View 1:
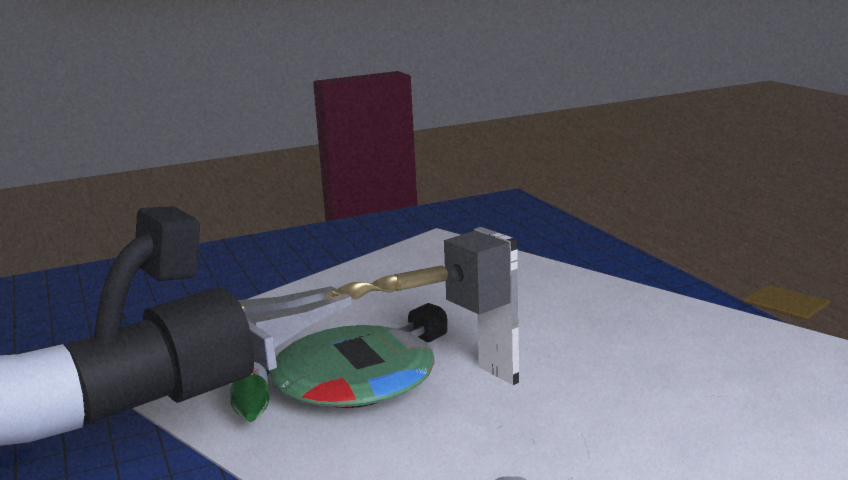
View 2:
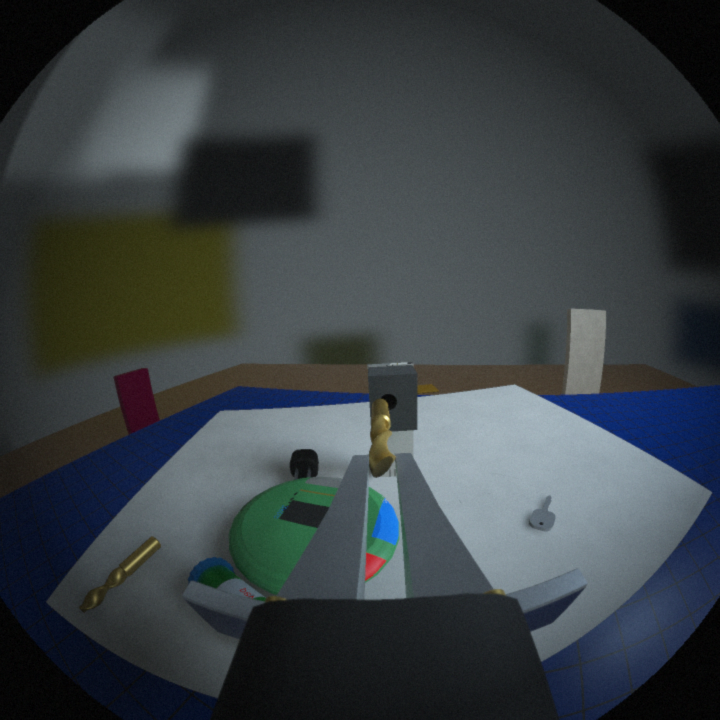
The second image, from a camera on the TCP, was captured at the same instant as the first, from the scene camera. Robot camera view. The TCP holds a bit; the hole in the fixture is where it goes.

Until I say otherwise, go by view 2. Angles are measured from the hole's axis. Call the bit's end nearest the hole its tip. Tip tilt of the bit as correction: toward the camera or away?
As correction, the tip should be tilted 6° toward the camera.

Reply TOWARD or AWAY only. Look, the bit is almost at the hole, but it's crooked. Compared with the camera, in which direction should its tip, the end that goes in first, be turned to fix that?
TOWARD

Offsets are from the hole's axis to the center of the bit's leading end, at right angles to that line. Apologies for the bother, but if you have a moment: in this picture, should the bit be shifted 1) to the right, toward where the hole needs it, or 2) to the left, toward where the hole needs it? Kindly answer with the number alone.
1
